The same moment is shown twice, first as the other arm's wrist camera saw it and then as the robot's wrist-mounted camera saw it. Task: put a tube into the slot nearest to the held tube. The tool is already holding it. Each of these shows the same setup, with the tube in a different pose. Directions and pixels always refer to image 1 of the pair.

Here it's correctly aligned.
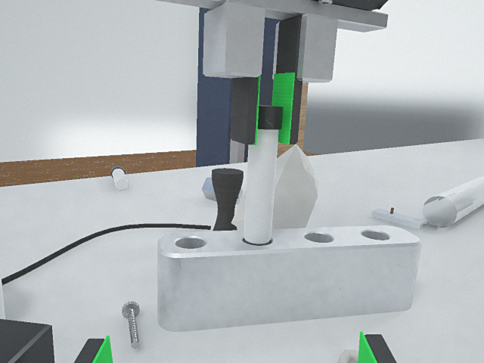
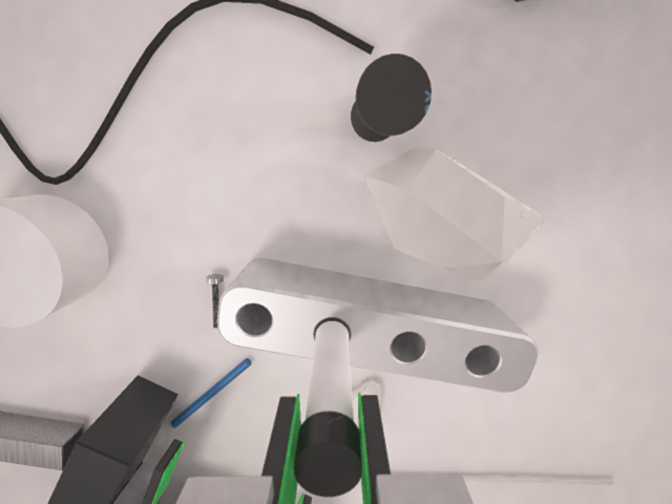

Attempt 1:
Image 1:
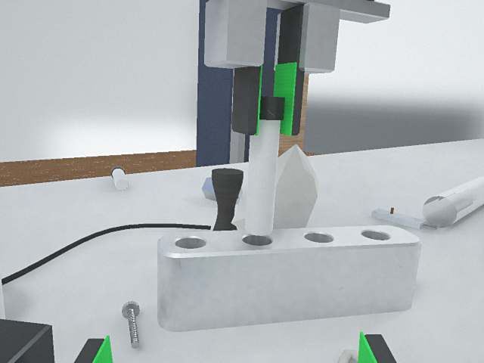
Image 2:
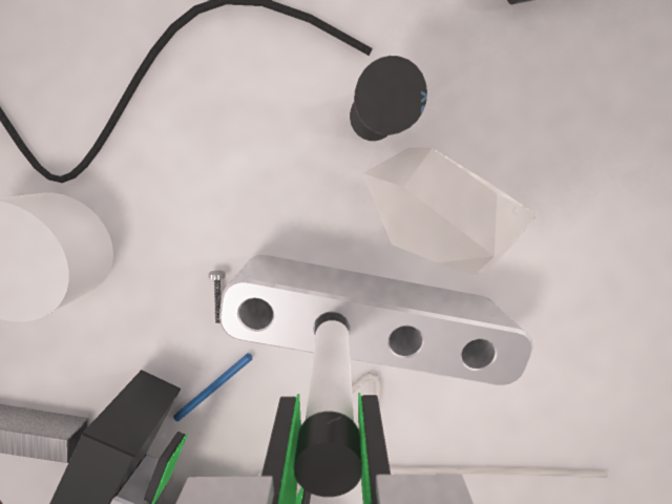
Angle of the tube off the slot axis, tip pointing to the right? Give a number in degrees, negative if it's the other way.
-0.1
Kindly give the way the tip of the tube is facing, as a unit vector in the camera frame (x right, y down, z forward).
[-0.05, 0.97, 0.23]

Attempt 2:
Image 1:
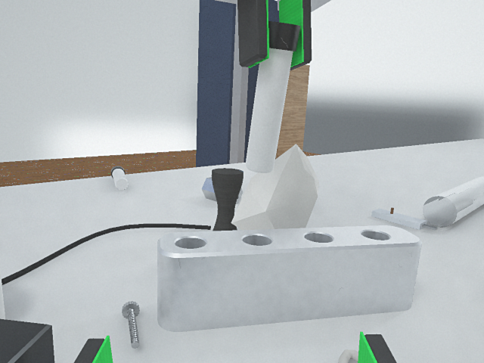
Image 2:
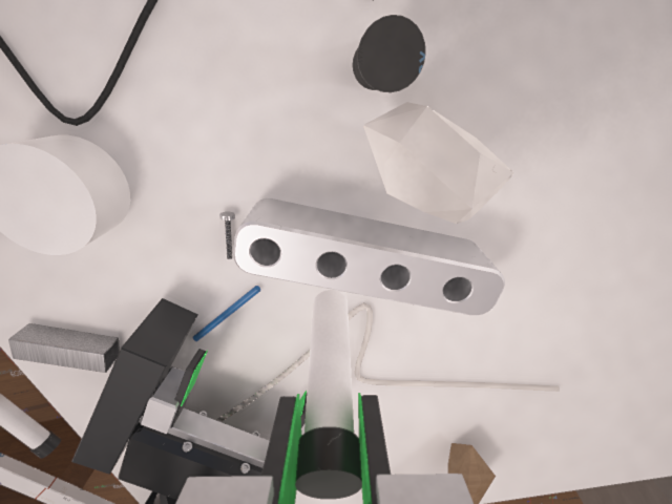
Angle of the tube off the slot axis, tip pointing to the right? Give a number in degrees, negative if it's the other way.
-4.9
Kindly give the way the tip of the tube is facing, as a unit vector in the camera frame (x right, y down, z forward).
[-0.13, 0.93, 0.35]
